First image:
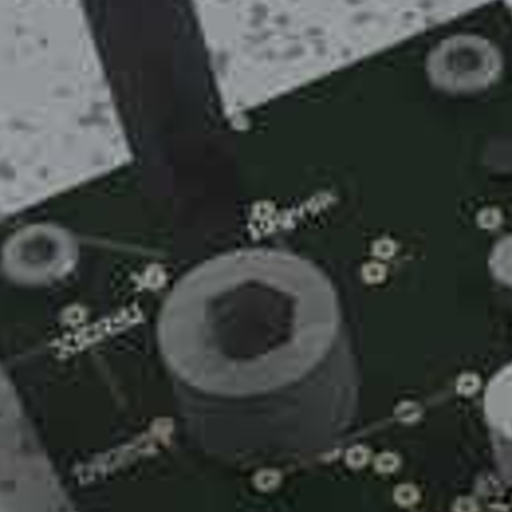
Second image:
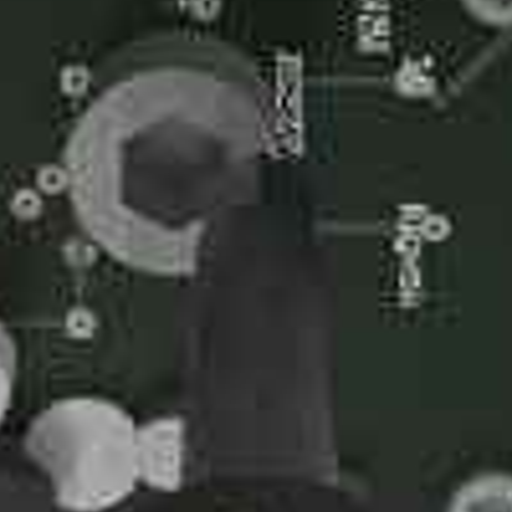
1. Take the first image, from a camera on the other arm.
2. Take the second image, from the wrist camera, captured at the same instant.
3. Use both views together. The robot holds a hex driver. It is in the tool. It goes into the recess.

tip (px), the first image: (203, 216)
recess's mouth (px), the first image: (248, 321)
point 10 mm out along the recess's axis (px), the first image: (219, 226)
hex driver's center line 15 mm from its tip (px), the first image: (157, 65)
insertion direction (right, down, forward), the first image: [0.04, 0.59, 0.81]
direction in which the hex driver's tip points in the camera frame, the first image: [0.04, 0.59, 0.81]
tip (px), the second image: (258, 205)
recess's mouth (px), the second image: (173, 173)
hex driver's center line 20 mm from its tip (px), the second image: (258, 331)
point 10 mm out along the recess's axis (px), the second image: (168, 228)
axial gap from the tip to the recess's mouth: 5.8 mm
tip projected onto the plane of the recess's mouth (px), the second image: (258, 174)
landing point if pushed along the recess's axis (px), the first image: (220, 271)
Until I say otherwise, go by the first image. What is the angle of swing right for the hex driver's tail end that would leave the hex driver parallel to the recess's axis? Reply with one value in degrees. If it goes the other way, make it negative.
0
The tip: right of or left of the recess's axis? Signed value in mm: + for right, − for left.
-0.8
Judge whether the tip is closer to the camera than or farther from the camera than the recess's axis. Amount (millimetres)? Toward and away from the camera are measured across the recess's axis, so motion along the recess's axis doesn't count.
4.5 mm farther
